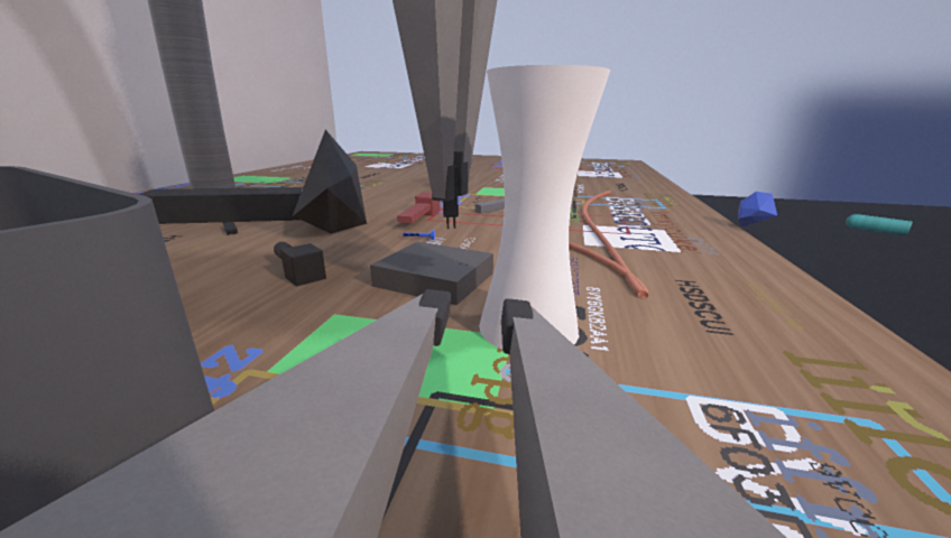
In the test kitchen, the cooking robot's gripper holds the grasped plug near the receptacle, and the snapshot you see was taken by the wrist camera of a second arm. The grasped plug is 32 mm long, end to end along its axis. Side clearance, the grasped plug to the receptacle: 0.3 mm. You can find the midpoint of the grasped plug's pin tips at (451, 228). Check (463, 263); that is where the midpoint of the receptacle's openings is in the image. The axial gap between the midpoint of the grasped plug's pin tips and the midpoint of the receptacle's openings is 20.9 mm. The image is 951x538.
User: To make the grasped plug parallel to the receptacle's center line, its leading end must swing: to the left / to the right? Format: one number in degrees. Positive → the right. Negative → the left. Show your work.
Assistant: Leading end at (451, 228)
10 mm back along its center line: (450, 209)
If it were straight, that would be at (451, 209)
The difference has a component of 0.5 px to the left
At about 1.92 px/mm, that's 0.5 / 1.92 = 0.3 mm
Its tail end leans asin(0.3 / 10) = 2° that way, so its leading end points to the right
So: -2
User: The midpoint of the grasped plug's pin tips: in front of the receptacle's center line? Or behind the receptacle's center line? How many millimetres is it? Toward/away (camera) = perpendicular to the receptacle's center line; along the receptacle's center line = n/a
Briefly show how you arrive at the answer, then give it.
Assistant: Leading end at (451, 228), receptacle at (463, 263)
Gap along the axis ≈ 20.9 mm
Pushed straight in, it lands at (451, 265)
Its miss has a component of 1.6 px toward the viewer
Scale that way ≈ 0.64 px/mm
Offset = 1.6 / 0.64 = 2.5 mm
So: In front, 2.5 mm
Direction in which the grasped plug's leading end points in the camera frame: [0.02, 0.94, 0.34]
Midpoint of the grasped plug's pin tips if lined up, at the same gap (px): (463, 227)
